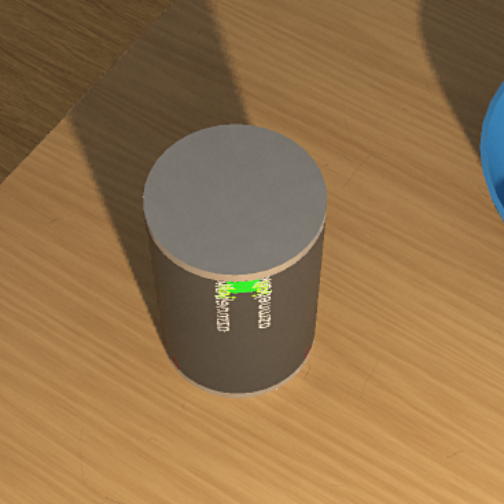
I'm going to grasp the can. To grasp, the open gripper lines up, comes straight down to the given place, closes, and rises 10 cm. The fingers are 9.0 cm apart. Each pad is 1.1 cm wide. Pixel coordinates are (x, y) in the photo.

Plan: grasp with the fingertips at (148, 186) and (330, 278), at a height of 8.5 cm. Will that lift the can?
Yes.
